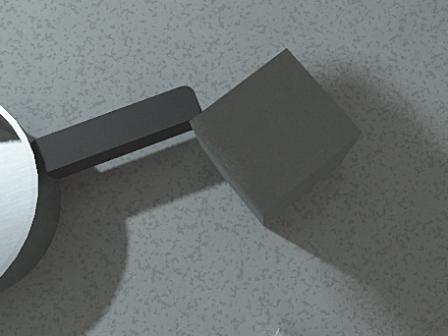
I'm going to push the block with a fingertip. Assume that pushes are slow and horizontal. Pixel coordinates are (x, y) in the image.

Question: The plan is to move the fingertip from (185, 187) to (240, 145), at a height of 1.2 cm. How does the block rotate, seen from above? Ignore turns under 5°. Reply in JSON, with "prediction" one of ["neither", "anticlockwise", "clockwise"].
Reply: {"prediction": "clockwise"}
